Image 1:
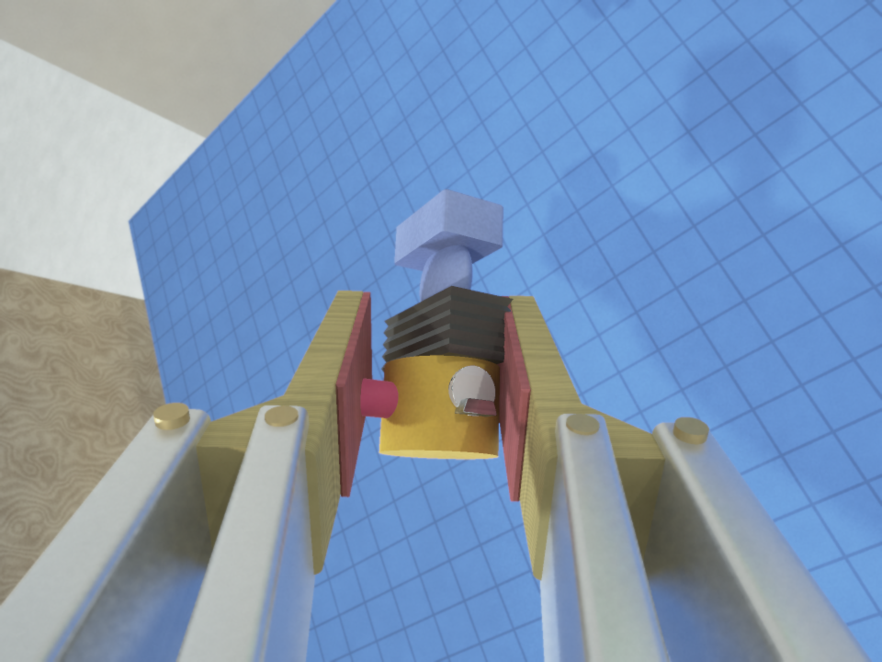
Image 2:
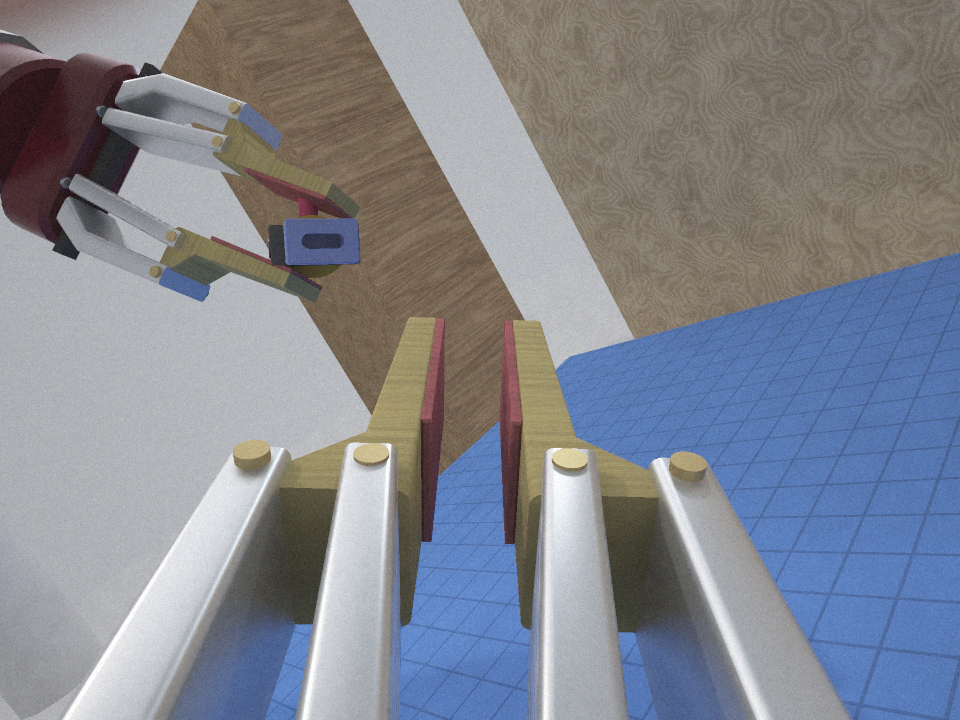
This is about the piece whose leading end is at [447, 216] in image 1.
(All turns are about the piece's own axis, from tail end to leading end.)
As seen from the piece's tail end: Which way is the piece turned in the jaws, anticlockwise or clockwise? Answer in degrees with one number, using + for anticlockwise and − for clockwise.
-28
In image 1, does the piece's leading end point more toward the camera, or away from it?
Away
